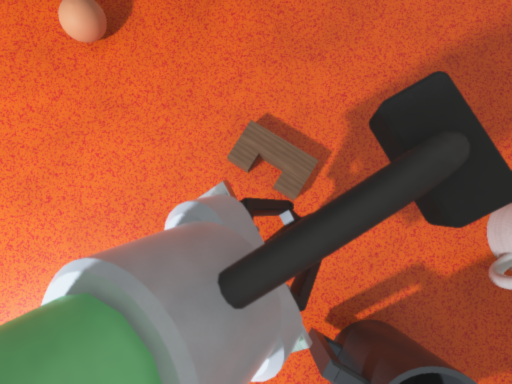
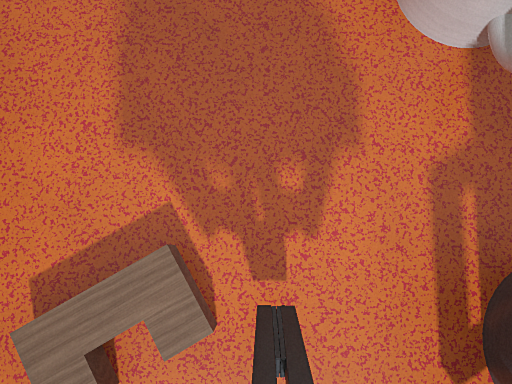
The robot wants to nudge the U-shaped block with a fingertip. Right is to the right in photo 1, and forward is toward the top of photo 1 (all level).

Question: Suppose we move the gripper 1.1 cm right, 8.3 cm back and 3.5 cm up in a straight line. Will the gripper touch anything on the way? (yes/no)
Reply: yes
